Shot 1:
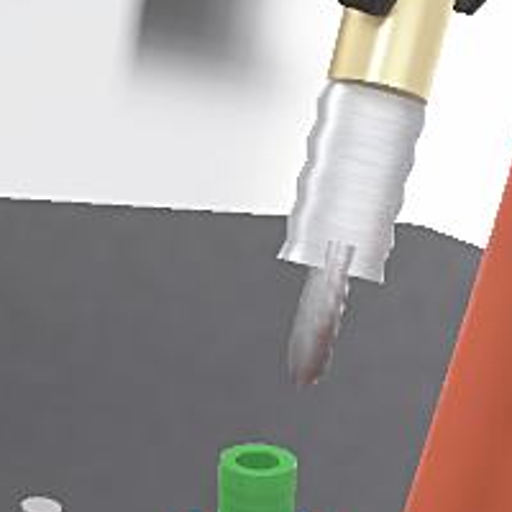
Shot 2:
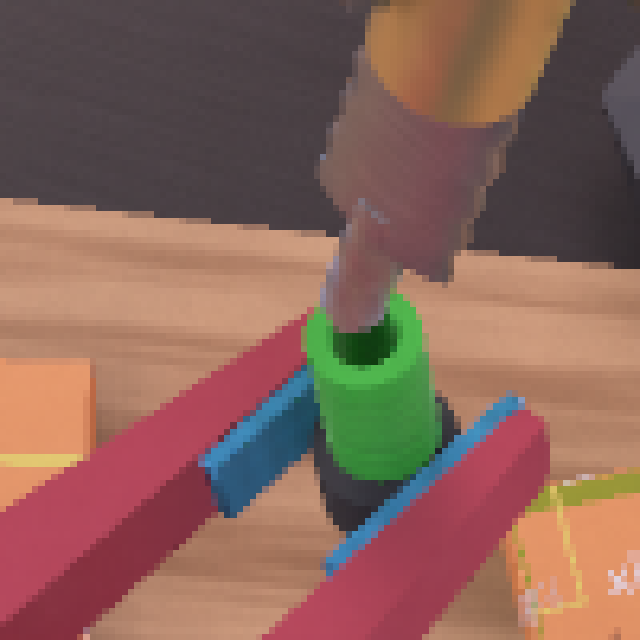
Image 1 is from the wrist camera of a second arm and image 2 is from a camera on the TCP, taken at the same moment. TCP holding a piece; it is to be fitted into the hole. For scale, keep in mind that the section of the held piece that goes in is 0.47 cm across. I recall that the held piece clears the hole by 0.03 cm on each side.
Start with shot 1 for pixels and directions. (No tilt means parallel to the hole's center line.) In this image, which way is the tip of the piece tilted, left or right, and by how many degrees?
Left, 11.3 degrees

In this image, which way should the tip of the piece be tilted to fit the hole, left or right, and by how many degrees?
Right, 11.3 degrees

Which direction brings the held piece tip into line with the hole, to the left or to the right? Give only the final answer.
left

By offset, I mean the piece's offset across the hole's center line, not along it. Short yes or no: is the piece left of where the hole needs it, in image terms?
No

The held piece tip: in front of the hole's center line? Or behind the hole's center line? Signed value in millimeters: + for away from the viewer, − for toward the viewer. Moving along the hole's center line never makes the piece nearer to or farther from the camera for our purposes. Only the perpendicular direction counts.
-3

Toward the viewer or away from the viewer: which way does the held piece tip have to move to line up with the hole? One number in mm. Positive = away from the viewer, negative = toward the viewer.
3

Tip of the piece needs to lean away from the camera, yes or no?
Yes

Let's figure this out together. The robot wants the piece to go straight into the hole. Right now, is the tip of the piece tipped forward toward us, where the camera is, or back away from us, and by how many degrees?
Forward toward us, 15.1 degrees.

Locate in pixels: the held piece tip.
[300, 387]

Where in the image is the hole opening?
[258, 459]

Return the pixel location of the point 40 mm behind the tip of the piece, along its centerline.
[395, 16]

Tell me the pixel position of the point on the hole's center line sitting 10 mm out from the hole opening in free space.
[261, 378]

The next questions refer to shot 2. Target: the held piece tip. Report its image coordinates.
[344, 322]

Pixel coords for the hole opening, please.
[363, 335]

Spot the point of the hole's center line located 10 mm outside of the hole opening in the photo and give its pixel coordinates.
[347, 260]

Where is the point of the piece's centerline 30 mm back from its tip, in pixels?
[445, 70]

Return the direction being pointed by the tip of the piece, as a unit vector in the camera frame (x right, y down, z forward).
[-0.32, 0.41, 0.85]

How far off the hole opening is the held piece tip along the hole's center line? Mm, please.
10 mm

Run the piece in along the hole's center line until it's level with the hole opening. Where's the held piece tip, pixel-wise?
[361, 399]

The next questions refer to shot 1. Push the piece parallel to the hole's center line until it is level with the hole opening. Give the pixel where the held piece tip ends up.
[295, 474]

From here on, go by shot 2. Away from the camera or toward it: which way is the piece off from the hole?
toward

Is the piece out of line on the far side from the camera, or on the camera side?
On the camera side, 5 mm.

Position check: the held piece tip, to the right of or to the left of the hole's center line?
left

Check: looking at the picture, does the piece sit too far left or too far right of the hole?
Too far left

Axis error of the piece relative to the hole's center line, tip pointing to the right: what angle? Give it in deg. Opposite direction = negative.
-18.3
